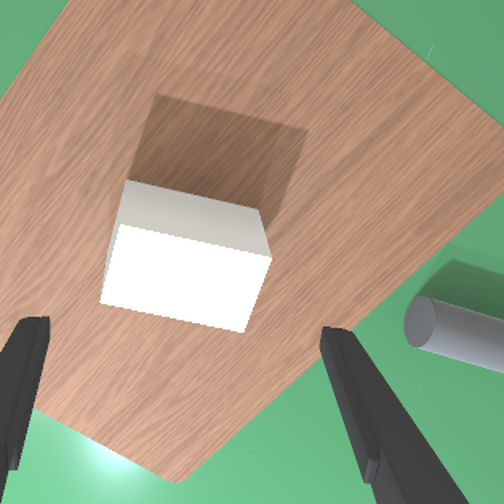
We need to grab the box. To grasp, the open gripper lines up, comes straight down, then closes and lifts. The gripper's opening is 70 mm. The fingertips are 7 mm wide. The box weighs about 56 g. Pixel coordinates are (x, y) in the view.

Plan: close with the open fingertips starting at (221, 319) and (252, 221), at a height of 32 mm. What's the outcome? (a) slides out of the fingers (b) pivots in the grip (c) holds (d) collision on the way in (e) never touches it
c
